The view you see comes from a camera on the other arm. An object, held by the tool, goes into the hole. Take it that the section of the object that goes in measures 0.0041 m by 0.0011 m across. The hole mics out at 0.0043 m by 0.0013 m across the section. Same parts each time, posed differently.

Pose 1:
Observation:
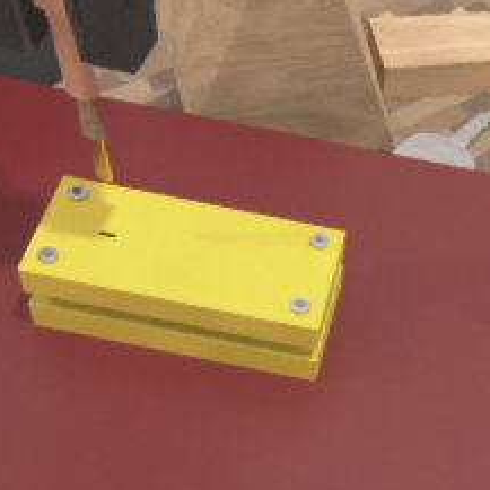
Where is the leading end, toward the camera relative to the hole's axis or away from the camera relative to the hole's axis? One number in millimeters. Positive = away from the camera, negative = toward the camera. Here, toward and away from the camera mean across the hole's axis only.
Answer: -0.8
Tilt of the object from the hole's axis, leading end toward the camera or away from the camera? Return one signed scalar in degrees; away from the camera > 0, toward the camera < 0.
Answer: -2
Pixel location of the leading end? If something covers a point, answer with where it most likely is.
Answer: x=105, y=177
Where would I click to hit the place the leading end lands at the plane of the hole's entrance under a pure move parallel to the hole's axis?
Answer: x=116, y=235

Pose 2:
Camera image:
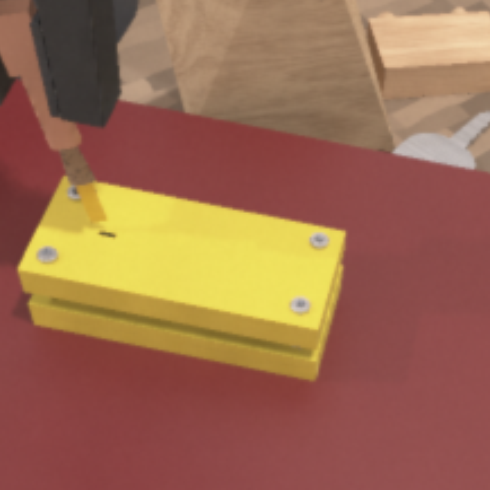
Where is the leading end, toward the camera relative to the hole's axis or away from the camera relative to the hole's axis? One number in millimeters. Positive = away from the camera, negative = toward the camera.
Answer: 2.1
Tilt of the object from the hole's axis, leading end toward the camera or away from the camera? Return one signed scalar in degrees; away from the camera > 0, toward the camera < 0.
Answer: -4
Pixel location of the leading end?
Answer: x=99, y=220
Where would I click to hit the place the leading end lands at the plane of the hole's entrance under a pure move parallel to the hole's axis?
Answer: x=101, y=229

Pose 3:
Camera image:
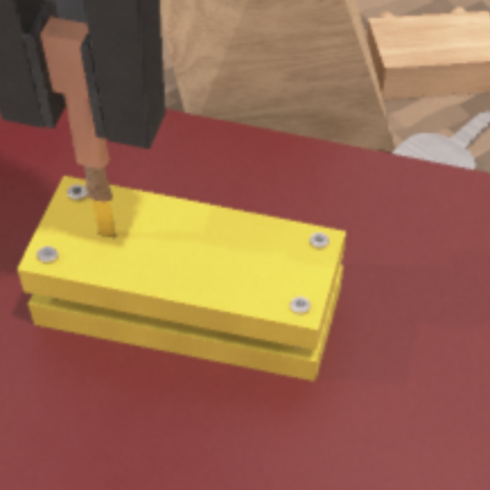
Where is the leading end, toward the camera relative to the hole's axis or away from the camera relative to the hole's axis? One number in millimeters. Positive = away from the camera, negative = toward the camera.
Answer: 0.0
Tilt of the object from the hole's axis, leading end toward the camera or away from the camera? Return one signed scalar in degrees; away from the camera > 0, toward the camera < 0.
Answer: 0
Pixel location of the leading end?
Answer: x=107, y=233
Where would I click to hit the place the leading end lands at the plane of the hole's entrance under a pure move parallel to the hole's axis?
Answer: x=107, y=234

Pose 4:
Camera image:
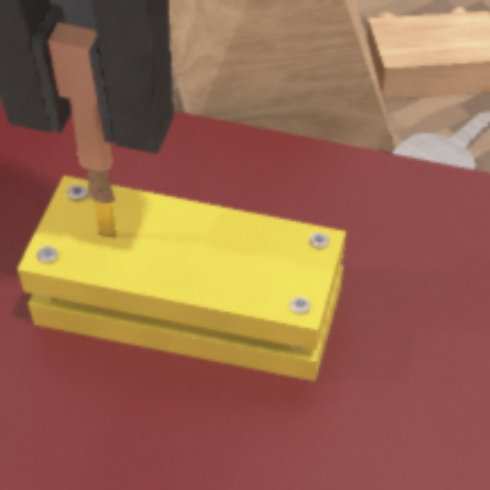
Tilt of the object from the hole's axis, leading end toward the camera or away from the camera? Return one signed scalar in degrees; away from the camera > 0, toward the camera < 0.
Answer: 2
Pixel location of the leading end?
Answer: x=107, y=233
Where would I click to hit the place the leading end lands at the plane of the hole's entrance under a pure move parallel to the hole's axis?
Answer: x=107, y=234

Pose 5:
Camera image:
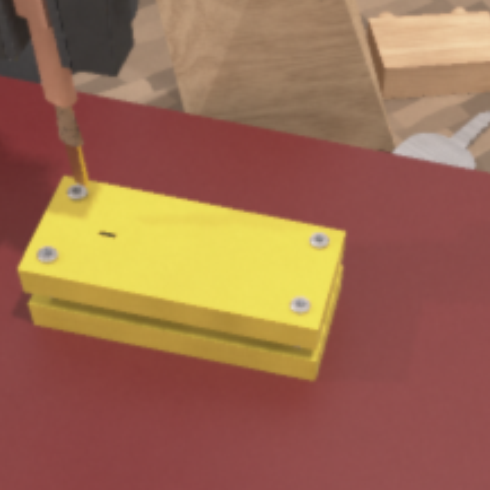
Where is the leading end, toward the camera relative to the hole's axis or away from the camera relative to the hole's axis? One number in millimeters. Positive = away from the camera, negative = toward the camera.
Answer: 5.9
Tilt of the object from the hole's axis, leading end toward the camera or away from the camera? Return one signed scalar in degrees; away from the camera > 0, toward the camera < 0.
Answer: -4
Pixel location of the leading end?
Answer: x=81, y=183
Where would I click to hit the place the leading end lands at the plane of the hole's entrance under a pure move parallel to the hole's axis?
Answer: x=89, y=219
